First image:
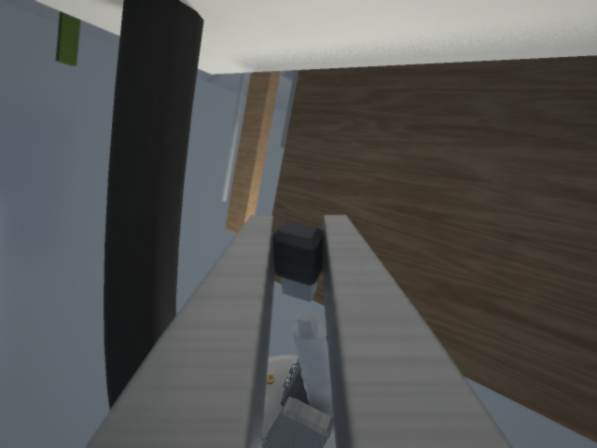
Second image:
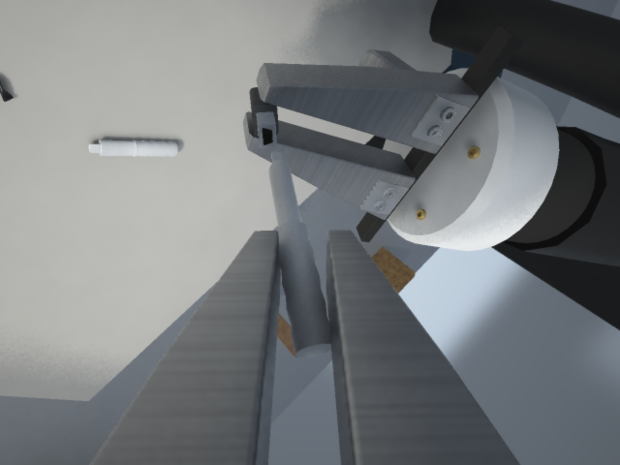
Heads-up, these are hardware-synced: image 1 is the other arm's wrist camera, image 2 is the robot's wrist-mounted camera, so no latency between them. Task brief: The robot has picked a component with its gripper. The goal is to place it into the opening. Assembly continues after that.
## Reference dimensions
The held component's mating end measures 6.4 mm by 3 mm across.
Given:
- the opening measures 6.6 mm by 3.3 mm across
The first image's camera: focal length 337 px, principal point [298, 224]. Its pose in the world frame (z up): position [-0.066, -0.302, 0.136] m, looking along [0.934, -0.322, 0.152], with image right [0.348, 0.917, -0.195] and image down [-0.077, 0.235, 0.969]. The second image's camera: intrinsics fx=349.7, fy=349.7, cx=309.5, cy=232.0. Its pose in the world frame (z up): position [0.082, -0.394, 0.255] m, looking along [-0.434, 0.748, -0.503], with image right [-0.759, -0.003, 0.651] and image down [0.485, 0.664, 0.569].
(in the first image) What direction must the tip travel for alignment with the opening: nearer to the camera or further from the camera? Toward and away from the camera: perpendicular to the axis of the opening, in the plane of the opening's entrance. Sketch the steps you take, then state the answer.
The first image: tip at [304, 316], opening at [299, 291]
The second image: tip at [276, 157], opening at [267, 136]
Let g be the gap along the axis, d the offset away from the first image's camera, and s the offset to the right in the first image
s ≈ 1.5 mm
In the first image it looks 7.7 mm out along the axis: 0.65 g - 0.76 d + 0.01 s = 7.7
In the second image it looks 1.8 mm across the axis (right is positive): -0.9 d - 0.44 s = 1.8
Solving: g = 8.6 mm, d = -2.7 mm
=> further
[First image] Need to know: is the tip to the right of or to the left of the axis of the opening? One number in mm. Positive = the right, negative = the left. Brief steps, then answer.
Tip at [304, 316], opening at [299, 291]
Gap along the axis ≈ 8.5 mm
Pushed straight in, it lands at [304, 298]
Its miss has a component of 5.2 px to the right
Scale that way ≈ 3.37 px/mm
Offset = 5.2 / 3.37 = 1.5 mm
=> 1.5
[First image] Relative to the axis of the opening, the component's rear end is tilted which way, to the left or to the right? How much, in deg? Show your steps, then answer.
Tip at [304, 316]
50 mm back along its center line: [324, 406]
If it were straight, that would be at [305, 394]
The difference has a component of 19.0 px to the right
At about 2.54 px/mm, that's 19.0 / 2.54 = 7.5 mm
Its rear end leans asin(7.5 / 50) = 9° that way, so its tip points to the left
=> 9° right
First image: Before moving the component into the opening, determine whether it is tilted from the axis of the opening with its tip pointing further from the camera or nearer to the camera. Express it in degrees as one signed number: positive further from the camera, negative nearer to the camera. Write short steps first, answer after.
Tip at [304, 316]
50 mm back along its center line: [324, 406]
If it were straight, that would be at [305, 394]
The difference has a component of 13.5 px nearer to the camera
At about 2.61 px/mm, that's 13.5 / 2.61 = 5.2 mm
Its rear end leans asin(5.2 / 50) = 6° that way, so its tip points further from the camera
=> 6
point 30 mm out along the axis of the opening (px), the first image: [300, 347]
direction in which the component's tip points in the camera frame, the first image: [-0.16, -0.84, -0.52]
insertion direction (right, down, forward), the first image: [-0.01, -0.79, -0.61]
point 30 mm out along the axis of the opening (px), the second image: [276, 198]
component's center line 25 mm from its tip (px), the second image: [289, 222]
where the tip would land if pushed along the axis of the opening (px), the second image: [274, 142]
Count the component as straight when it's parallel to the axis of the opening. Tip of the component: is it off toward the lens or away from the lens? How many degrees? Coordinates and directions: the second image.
Toward the lens, 10°
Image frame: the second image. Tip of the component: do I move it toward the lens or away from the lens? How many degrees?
Away from the lens, 10°
